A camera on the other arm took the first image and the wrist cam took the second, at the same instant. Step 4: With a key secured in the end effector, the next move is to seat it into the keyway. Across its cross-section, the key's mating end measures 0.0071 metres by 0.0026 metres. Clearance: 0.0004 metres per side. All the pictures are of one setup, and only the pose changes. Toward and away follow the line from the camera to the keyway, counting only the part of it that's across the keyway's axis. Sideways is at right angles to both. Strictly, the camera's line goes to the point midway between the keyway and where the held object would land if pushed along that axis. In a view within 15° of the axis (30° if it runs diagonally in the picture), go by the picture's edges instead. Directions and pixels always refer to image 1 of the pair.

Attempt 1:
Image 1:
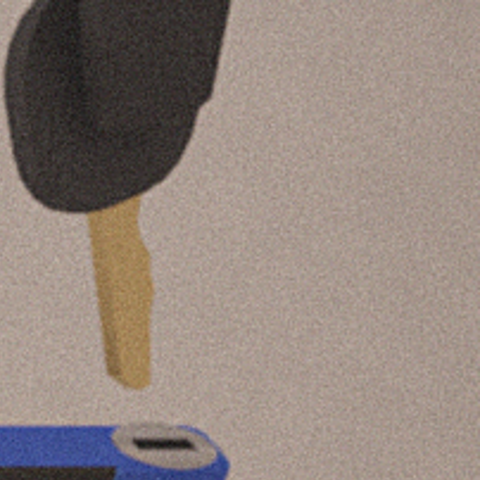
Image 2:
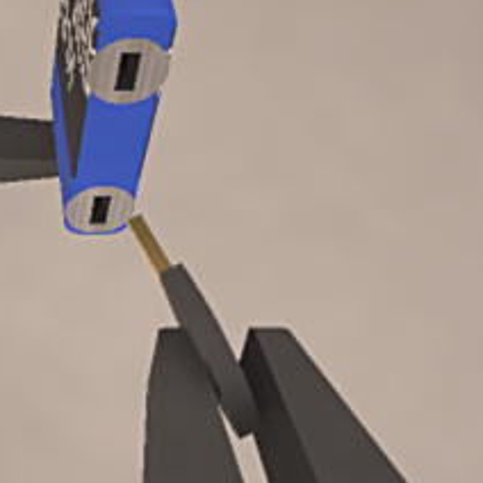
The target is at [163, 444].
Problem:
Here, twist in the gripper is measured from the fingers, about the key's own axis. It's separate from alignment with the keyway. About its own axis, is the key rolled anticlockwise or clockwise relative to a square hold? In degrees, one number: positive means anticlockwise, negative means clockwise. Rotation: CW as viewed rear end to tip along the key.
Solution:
25.8
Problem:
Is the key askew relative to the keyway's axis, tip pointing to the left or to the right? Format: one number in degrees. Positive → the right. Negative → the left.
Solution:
19.2
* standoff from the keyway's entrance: 5.9 mm

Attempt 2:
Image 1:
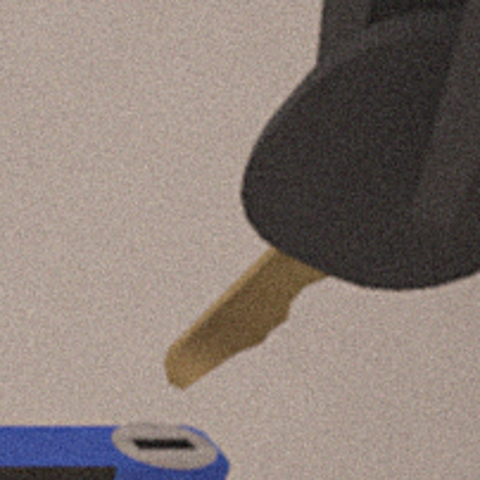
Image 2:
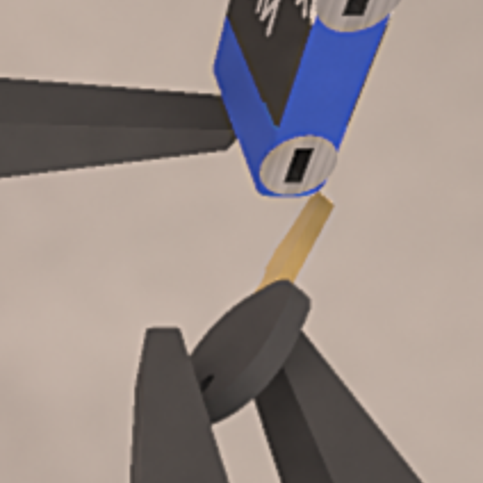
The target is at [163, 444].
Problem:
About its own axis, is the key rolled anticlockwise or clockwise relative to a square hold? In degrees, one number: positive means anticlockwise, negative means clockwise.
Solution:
-22.1
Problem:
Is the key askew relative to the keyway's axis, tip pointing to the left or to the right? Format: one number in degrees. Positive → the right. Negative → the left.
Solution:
-21.5
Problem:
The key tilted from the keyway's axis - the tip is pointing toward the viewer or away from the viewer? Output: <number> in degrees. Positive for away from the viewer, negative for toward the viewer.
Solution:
27.6
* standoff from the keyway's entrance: 8.6 mm

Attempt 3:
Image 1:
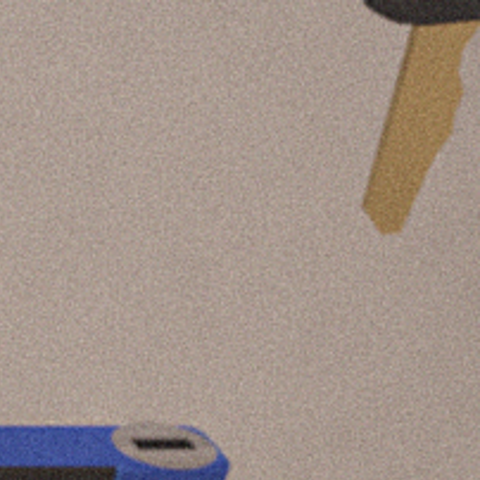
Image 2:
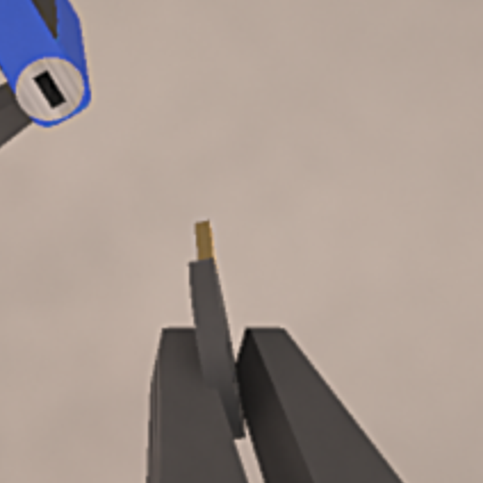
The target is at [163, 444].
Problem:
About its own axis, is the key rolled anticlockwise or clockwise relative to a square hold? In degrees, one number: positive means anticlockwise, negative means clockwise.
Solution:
18.3
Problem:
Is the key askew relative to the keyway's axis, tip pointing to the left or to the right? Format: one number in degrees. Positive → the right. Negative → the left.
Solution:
5.3
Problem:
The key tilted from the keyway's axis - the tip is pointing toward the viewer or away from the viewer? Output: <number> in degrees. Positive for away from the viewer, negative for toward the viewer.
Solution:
7.1
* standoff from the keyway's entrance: 23.5 mm

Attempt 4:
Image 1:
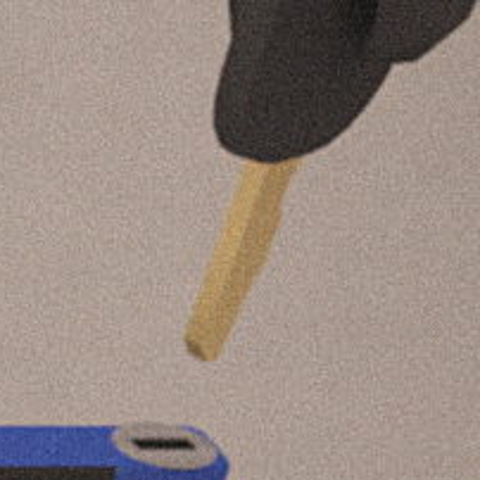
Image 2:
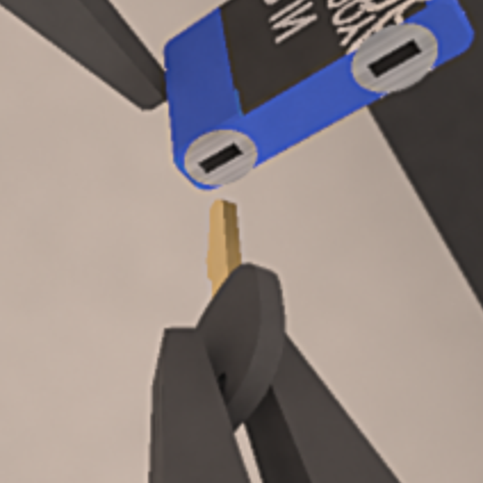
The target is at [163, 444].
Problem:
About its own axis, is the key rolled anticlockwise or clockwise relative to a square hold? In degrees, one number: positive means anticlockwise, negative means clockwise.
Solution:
-15.3
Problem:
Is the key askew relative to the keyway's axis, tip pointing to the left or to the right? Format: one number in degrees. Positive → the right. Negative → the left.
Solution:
-2.5
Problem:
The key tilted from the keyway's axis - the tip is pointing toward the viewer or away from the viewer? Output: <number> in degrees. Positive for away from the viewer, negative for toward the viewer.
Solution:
5.8
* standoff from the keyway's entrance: 12.3 mm

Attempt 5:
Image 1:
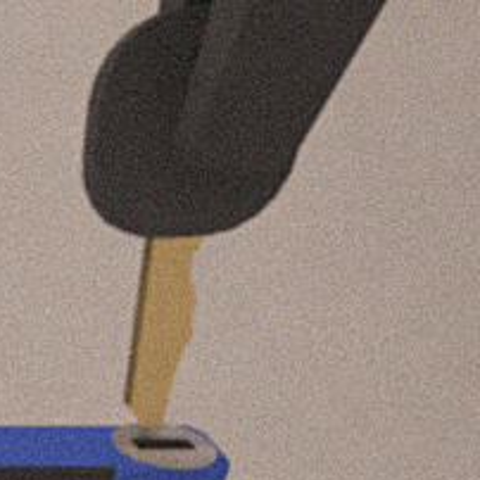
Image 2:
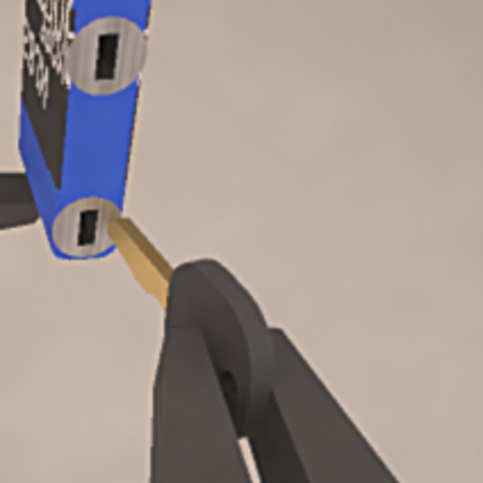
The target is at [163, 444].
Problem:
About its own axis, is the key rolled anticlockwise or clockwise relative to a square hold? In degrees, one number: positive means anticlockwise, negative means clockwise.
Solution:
3.4
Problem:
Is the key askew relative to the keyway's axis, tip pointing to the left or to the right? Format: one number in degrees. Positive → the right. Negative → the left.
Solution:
7.4
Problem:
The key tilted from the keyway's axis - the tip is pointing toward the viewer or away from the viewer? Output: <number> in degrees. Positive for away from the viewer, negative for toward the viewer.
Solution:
-6.7
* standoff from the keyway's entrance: 0.7 mm
